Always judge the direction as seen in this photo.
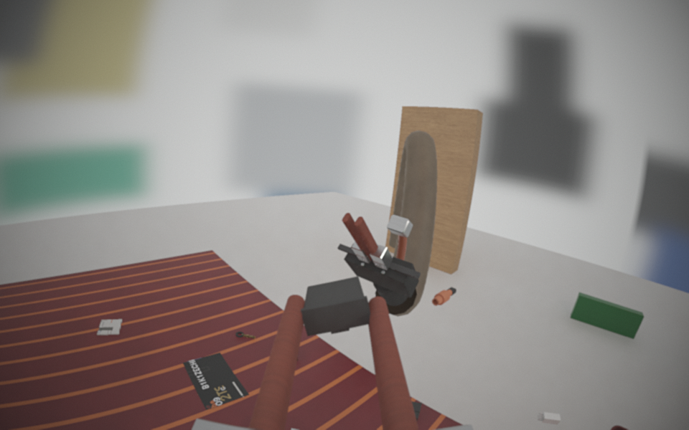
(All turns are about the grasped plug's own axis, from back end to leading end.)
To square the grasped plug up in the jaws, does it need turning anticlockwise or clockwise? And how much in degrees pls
13 degrees clockwise
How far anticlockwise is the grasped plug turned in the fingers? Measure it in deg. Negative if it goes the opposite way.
13
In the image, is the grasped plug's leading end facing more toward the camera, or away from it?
Away
